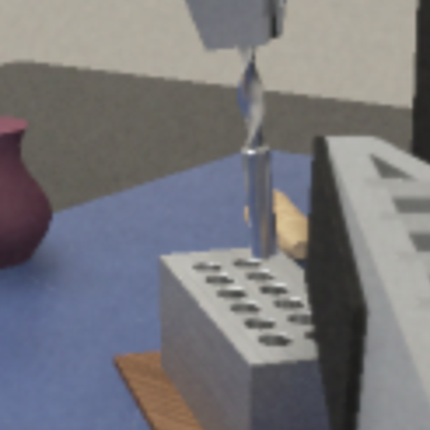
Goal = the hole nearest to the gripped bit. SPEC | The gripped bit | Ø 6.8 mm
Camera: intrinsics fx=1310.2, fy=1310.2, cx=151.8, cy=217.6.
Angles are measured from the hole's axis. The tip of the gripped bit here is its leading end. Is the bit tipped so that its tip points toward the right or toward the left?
Its tip points toward the right.
